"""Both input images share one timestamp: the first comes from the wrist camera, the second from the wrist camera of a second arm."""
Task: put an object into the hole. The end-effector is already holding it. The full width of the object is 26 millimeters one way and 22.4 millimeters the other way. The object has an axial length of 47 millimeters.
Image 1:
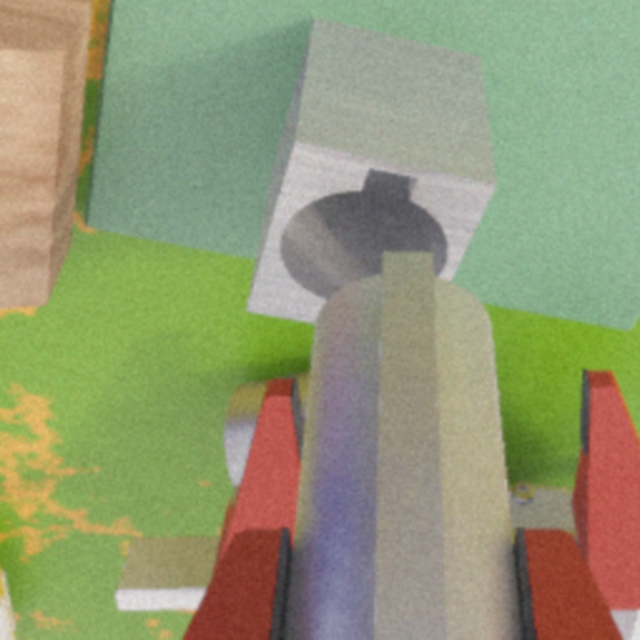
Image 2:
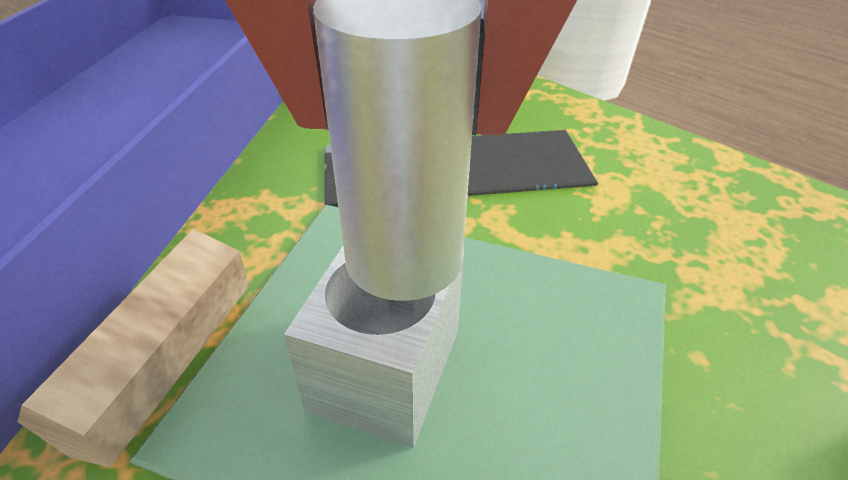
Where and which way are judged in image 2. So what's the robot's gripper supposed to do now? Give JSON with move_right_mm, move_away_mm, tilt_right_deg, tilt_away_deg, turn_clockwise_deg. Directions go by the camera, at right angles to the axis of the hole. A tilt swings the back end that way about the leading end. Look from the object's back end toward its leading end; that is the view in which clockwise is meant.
{"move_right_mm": -5.0, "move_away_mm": 2.4, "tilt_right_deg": 0, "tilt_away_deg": 0, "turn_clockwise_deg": 14}
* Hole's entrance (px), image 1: (364, 251)
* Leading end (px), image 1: (402, 332)
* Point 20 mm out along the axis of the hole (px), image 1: (358, 381)
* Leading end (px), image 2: (404, 256)
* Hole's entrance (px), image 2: (380, 290)
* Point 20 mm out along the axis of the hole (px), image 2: (375, 217)
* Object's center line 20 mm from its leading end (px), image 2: (401, 170)
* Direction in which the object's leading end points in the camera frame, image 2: [-0.01, 0.74, 0.68]
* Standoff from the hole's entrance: 12 mm
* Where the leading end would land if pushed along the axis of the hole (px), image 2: (405, 297)
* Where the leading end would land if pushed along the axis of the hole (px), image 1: (402, 260)
